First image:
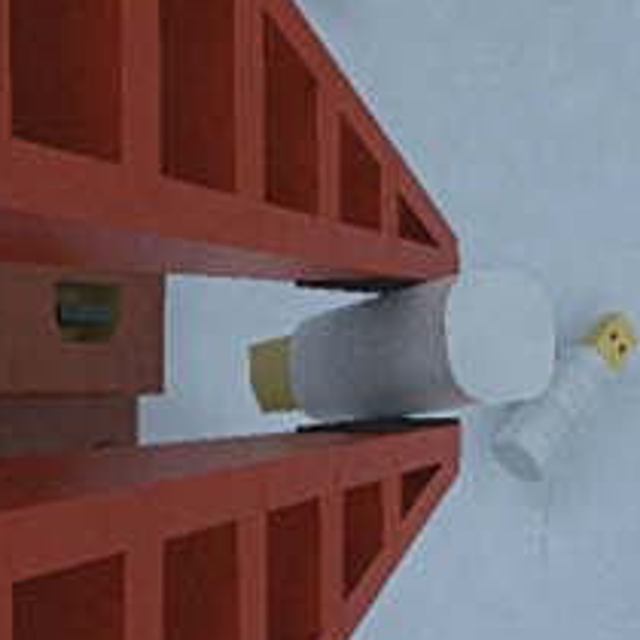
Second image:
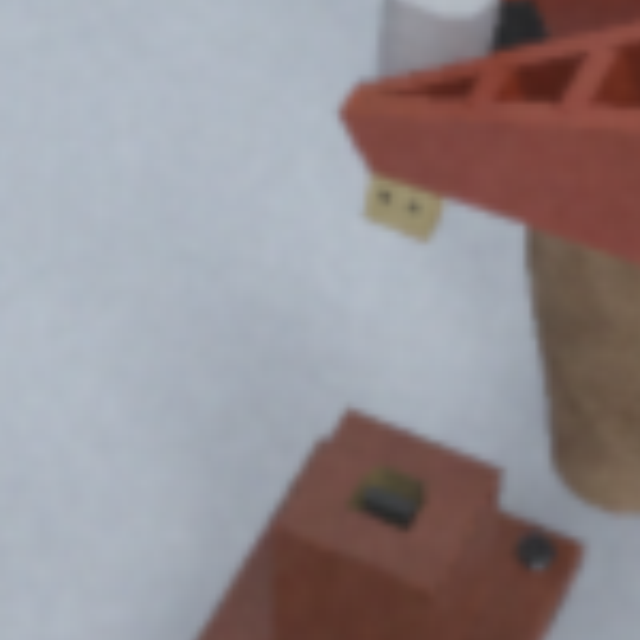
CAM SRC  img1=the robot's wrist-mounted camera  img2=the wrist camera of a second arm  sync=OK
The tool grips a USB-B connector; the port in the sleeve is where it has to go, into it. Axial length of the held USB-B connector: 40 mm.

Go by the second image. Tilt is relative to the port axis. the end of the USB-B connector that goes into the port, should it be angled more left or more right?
right
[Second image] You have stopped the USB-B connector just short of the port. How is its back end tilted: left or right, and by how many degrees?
Right, 3°
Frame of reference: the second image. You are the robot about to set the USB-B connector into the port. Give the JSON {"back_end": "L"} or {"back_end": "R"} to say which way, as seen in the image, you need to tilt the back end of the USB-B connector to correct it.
{"back_end": "L"}
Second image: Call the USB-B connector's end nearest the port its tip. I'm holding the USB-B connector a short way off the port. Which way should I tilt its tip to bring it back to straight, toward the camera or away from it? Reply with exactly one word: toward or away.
toward
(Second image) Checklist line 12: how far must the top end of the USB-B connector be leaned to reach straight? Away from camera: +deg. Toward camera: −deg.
4°
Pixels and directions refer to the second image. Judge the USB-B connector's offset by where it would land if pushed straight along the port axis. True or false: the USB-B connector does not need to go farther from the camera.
True
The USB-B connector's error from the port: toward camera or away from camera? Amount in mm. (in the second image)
Away from camera, 11.0 mm.
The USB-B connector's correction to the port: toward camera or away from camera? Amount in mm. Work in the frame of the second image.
Toward camera, 11.0 mm.
